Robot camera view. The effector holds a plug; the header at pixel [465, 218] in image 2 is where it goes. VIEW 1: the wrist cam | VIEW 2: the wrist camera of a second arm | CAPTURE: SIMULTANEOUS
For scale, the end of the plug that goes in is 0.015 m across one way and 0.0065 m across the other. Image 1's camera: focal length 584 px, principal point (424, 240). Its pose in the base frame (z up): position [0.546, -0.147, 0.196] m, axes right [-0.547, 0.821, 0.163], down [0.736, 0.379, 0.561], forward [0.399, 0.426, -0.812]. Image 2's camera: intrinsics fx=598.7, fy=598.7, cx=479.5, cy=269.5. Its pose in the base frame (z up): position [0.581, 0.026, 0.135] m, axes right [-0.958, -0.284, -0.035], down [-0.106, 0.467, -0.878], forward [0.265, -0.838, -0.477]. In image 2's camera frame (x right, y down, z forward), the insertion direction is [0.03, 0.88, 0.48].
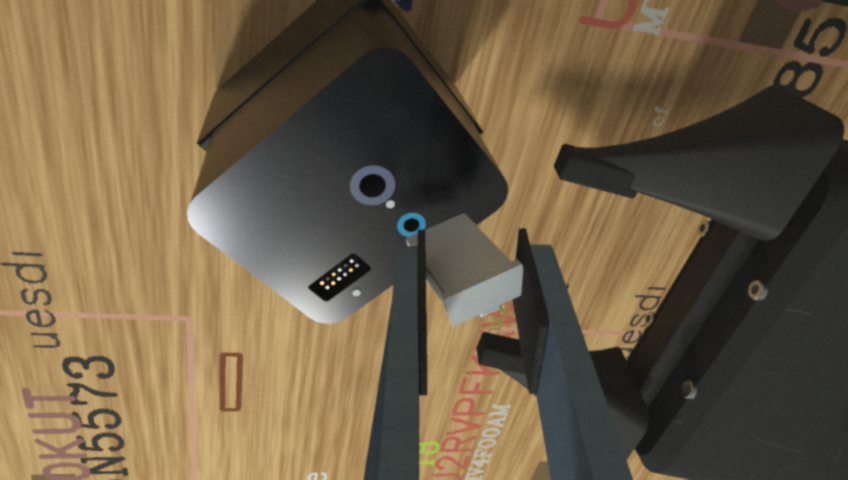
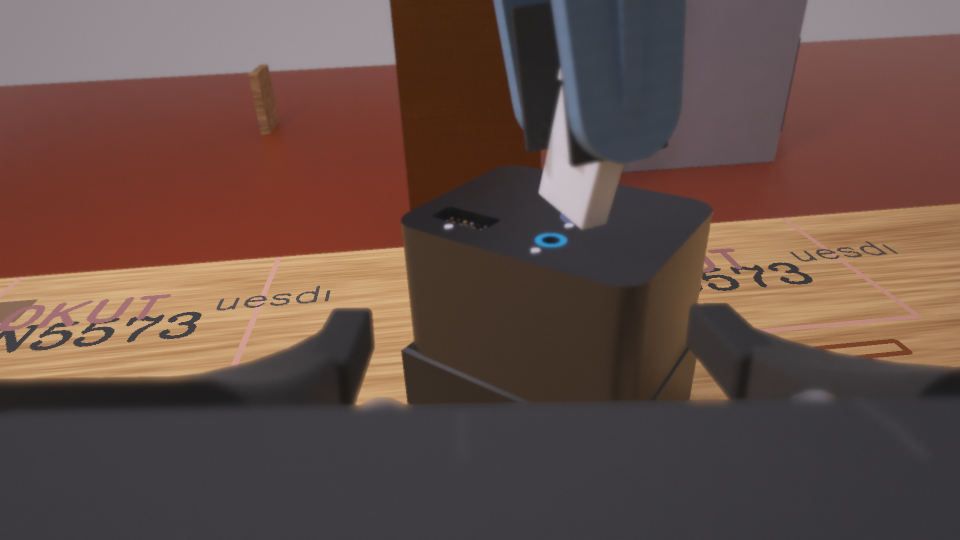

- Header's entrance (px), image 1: (339, 278)
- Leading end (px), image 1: (438, 236)
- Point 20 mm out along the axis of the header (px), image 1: (343, 332)
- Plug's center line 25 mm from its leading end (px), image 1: (484, 292)
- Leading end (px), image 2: (571, 208)
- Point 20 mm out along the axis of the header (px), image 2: (461, 135)
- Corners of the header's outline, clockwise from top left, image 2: (430, 216), (449, 206), (501, 219), (483, 230)
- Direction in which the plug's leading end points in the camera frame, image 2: [-0.13, 0.80, 0.59]
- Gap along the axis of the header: 9.0 mm
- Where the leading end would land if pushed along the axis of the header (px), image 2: (569, 248)
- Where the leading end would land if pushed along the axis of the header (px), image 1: (431, 215)
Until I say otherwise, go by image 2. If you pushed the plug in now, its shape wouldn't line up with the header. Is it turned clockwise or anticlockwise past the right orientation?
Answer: It's turned clockwise past it.
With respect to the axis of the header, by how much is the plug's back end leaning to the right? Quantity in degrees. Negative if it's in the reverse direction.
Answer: 10
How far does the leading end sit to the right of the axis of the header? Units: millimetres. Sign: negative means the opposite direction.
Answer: 23.2
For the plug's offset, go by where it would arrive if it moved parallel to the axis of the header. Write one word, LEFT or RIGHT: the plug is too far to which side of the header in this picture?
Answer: RIGHT
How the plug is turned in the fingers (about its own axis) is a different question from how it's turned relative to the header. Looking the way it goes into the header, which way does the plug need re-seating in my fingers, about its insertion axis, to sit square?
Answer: Clockwise
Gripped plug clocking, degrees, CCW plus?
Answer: +15°
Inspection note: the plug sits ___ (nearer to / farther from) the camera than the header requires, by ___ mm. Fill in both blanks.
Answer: Nearer to, 16.6 mm
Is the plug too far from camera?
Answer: No
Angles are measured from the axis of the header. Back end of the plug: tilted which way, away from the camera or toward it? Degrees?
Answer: Toward the camera, 8°
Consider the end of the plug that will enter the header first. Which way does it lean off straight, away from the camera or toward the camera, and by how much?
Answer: Away from the camera, 8°
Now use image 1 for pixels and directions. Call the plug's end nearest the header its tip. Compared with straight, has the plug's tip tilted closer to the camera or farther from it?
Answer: Farther from the camera.
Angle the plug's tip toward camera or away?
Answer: toward
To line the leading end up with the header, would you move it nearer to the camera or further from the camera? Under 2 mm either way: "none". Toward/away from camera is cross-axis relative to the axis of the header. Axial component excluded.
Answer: Further
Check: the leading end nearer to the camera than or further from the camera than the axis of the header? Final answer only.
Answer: Nearer
